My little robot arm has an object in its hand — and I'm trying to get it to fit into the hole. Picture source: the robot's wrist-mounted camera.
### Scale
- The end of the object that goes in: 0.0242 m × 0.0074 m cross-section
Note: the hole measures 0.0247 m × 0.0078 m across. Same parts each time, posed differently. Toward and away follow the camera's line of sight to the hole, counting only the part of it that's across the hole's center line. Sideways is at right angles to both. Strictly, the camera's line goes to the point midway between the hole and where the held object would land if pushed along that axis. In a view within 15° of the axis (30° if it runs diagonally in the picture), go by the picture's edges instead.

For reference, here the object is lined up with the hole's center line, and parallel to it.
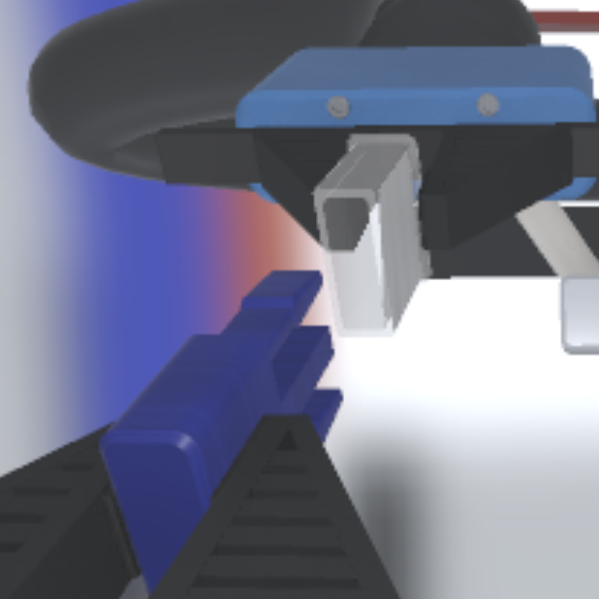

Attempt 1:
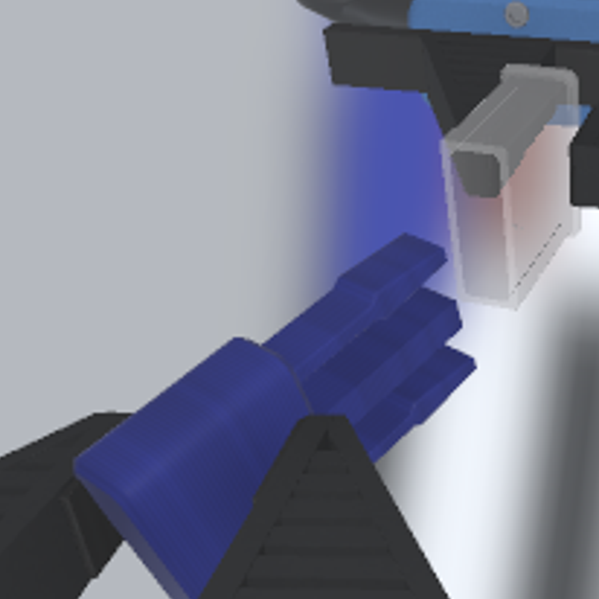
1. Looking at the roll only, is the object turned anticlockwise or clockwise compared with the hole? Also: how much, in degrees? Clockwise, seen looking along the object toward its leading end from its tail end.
anticlockwise, 1 deg
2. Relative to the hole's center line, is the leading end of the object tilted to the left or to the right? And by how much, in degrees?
right, 9 deg
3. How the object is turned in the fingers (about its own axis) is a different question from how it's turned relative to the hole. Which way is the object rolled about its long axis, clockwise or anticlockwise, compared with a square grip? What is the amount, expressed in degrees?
anticlockwise, 6 deg
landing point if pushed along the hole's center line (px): (493, 238)

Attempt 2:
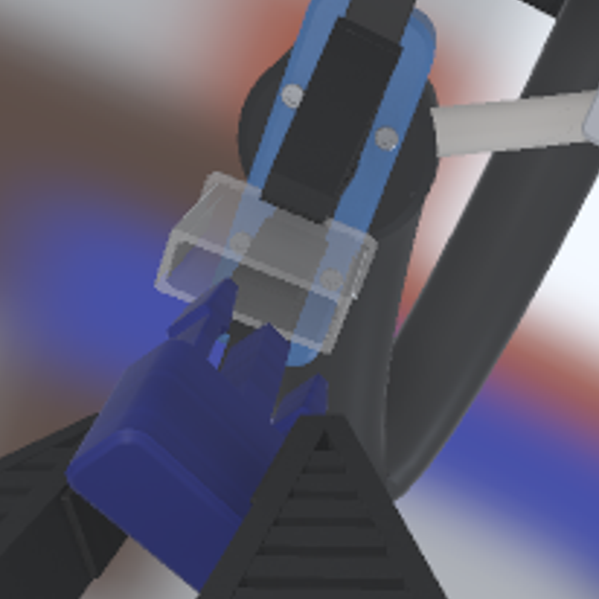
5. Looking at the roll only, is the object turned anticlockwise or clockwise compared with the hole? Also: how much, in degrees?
clockwise, 31 deg
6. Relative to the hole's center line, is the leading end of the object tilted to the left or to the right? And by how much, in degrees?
left, 3 deg
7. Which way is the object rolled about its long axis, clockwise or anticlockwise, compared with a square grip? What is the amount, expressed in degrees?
anticlockwise, 32 deg
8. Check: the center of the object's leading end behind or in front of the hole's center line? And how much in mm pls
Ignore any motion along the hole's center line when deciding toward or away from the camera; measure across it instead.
behind, 4 mm
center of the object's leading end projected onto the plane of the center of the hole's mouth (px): (269, 327)

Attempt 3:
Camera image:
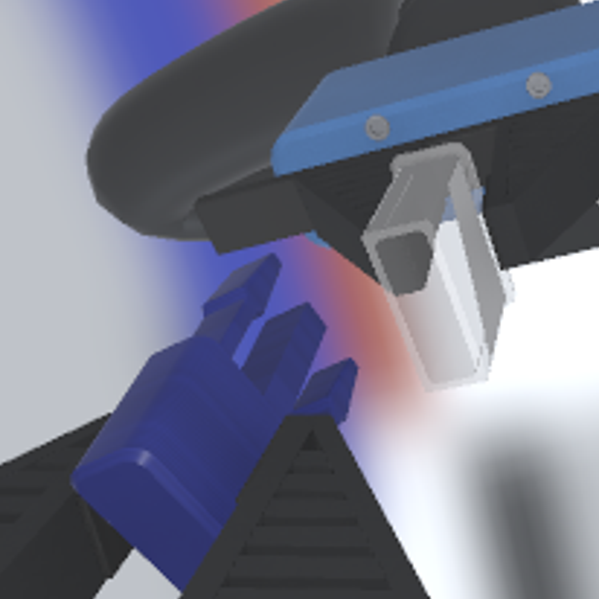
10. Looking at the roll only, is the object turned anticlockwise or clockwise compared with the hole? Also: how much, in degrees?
anticlockwise, 11 deg
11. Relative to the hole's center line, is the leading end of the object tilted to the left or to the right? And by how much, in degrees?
left, 3 deg
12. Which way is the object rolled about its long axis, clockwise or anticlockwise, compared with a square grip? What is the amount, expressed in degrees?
anticlockwise, 25 deg
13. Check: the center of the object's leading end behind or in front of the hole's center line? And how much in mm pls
behind, 10 mm
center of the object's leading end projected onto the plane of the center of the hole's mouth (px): (300, 317)

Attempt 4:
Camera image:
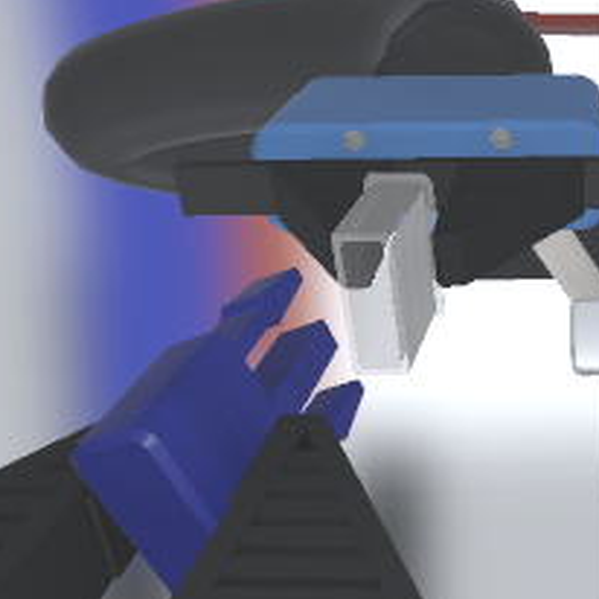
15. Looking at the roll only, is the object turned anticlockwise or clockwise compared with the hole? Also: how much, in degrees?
anticlockwise, 19 deg
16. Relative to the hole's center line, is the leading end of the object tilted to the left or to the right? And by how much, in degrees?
0 deg
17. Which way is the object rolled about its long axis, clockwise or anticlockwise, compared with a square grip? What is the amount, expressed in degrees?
anticlockwise, 19 deg
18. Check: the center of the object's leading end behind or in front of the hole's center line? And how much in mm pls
in front, 5 mm
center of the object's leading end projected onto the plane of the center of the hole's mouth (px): (356, 268)

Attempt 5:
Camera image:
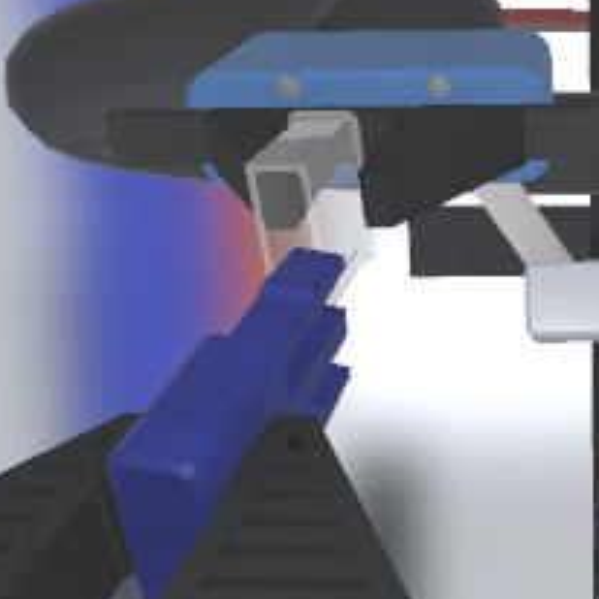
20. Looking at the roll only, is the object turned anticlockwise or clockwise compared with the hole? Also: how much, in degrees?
clockwise, 8 deg
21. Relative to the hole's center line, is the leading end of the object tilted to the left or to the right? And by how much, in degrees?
right, 4 deg
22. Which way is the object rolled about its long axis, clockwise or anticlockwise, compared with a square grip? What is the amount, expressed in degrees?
clockwise, 8 deg
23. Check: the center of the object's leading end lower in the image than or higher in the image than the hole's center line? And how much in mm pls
0 mm
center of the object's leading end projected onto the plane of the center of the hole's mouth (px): (370, 242)

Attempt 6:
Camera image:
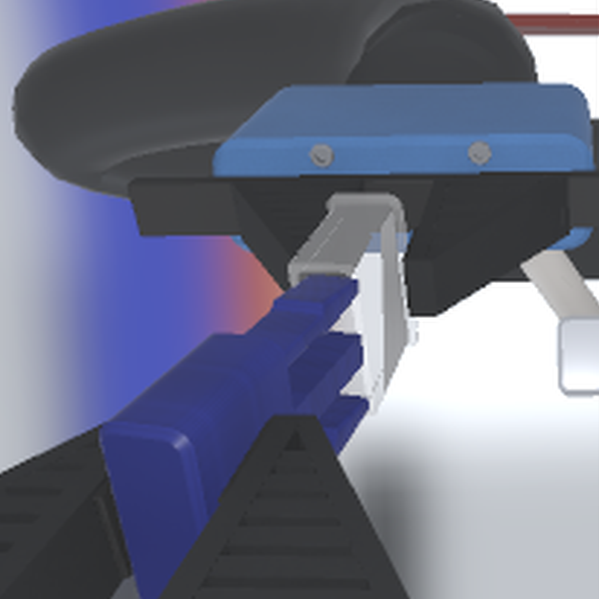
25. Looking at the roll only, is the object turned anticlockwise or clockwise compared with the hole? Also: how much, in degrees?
clockwise, 3 deg
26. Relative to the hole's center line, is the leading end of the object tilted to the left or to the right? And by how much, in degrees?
right, 7 deg
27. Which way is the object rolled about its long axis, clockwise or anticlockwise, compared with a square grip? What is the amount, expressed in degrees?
clockwise, 3 deg
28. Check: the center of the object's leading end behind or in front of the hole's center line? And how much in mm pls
in front, 7 mm
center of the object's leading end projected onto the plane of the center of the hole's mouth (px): (357, 315)

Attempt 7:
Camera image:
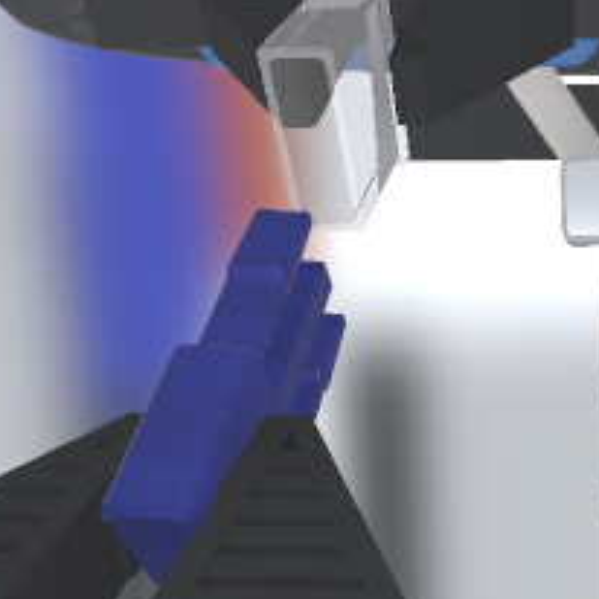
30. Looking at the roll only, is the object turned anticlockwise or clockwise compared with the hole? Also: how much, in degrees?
0 deg
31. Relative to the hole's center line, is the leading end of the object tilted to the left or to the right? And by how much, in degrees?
left, 6 deg
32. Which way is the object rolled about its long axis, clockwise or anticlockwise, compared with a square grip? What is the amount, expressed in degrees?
0 deg
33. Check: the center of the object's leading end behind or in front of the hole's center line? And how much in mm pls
behind, 11 mm
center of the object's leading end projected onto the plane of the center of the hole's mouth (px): (327, 228)
